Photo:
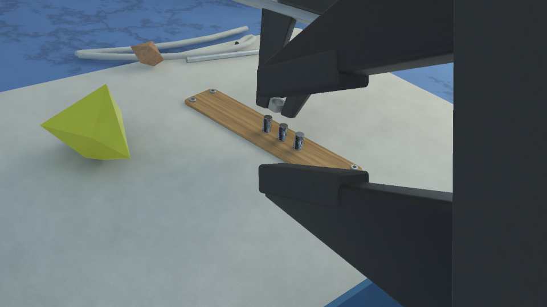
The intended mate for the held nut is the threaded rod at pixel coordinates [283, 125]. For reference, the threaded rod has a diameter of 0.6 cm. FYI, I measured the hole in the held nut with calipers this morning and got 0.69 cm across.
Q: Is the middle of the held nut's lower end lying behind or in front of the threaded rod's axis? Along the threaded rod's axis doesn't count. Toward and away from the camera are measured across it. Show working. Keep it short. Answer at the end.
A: Bottom at (276, 108), threaded rod at (283, 125)
Gap along the axis ≈ 14.1 mm
Pushed straight on, it lands at (273, 127)
Its miss has a component of 4.0 px toward the viewer
Scale that way ≈ 0.82 px/mm
Offset = 4.0 / 0.82 = 4.9 mm
Answer: in front
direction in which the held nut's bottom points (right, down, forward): [-0.16, 0.79, 0.60]
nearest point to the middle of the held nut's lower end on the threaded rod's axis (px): (287, 106)
